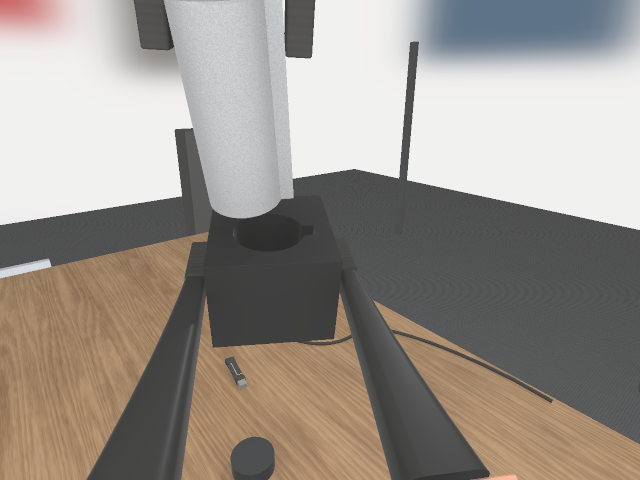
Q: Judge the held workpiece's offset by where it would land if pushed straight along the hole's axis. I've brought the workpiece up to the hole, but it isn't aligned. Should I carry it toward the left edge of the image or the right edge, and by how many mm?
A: The right edge, 9.5 mm
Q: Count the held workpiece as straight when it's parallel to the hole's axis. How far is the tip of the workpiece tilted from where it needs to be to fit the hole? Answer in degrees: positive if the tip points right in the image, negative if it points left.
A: +5°
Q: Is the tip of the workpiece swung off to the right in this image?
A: Yes.
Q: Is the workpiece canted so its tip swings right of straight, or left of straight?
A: Right
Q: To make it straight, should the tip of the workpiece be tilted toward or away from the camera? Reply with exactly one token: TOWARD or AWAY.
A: TOWARD
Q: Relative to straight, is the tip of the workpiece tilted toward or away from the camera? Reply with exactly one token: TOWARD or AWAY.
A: AWAY
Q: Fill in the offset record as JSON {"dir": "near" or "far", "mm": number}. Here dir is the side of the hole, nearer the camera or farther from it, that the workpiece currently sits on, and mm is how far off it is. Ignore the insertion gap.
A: {"dir": "far", "mm": 7.6}
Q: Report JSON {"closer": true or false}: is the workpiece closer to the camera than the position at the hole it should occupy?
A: {"closer": false}
